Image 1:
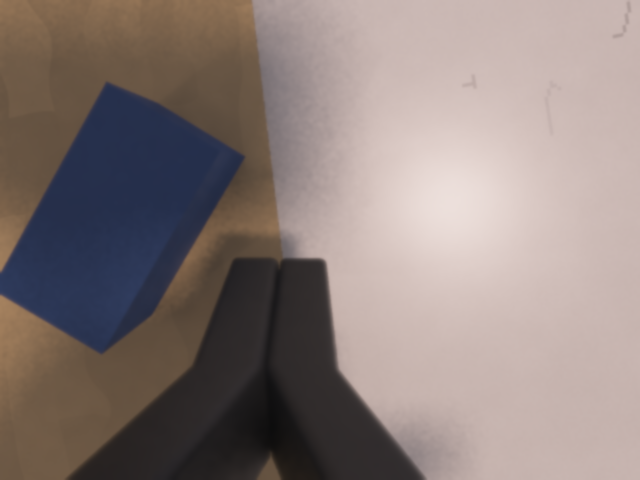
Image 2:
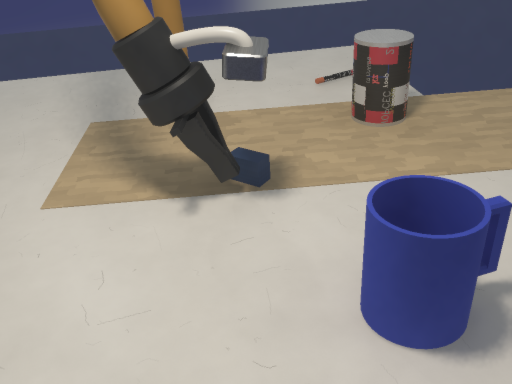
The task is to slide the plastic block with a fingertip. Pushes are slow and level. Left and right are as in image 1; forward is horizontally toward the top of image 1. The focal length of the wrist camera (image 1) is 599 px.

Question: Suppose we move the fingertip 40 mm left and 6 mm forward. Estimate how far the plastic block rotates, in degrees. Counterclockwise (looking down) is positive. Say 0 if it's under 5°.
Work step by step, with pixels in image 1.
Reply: The push goes from [281, 306] to [72, 272].
In image 1, it goes mostly left.
The center of mass is at [132, 215]. Projected to the push's height, it's at [121, 217].
The push's line passes below the center of mass.
Pushing left, below the center of mass, turns it clockwise.
Answer: -49

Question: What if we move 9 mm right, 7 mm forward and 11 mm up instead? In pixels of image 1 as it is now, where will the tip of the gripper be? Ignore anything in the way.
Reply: [327, 279]
